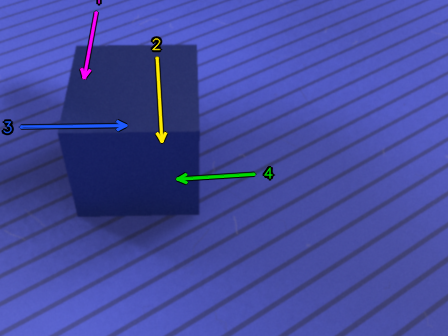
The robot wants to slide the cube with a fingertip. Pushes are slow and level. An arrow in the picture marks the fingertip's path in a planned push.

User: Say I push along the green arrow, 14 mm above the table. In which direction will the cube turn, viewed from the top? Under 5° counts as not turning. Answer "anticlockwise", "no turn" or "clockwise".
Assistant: clockwise
